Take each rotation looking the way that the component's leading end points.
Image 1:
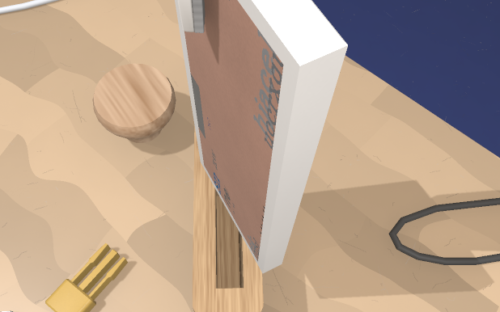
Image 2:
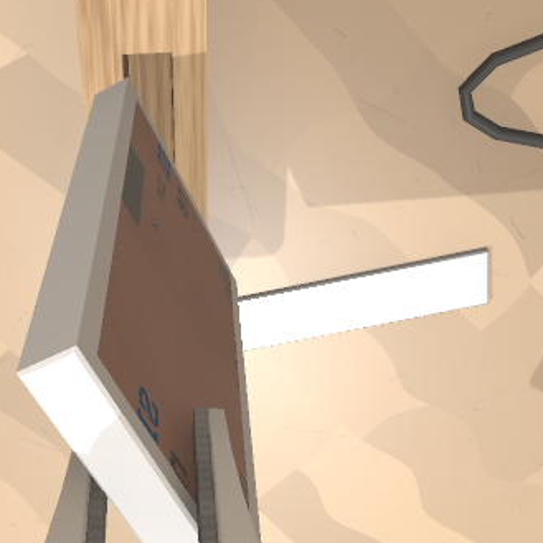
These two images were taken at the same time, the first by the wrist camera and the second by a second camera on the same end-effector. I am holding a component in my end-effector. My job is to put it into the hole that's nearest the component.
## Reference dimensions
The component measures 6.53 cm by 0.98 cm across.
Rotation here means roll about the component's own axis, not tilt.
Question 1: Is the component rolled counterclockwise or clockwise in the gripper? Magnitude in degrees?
counterclockwise, 28°
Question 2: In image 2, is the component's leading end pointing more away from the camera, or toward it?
away
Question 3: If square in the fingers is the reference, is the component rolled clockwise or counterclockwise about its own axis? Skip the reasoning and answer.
counterclockwise
